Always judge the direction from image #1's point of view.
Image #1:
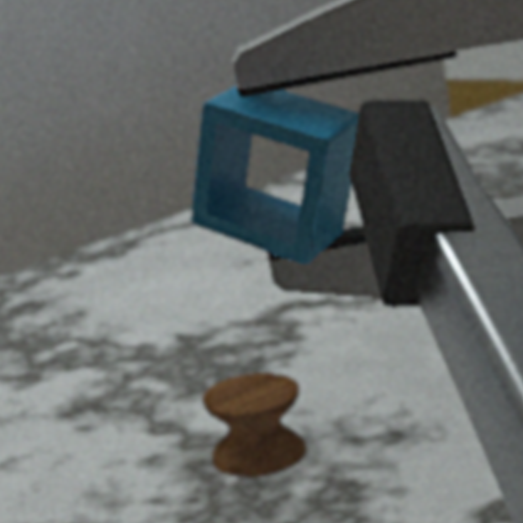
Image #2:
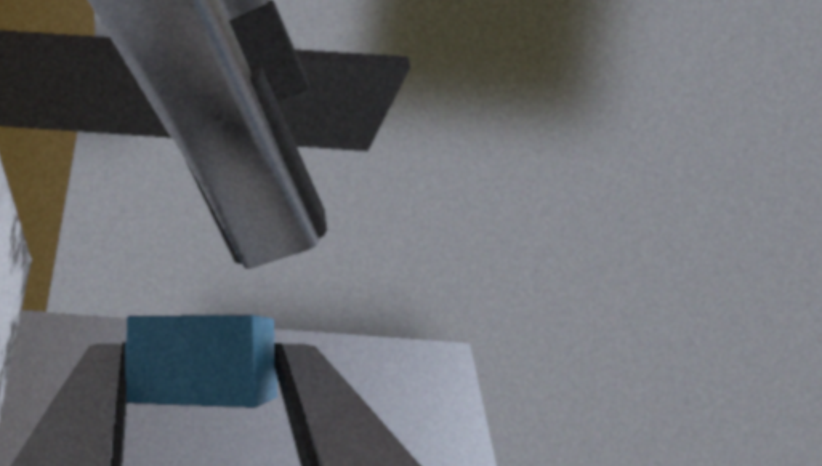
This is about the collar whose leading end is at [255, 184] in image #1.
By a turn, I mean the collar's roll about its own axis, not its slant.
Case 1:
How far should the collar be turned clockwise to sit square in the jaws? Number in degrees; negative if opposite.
-19

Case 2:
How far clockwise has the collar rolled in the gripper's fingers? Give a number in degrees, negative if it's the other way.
19
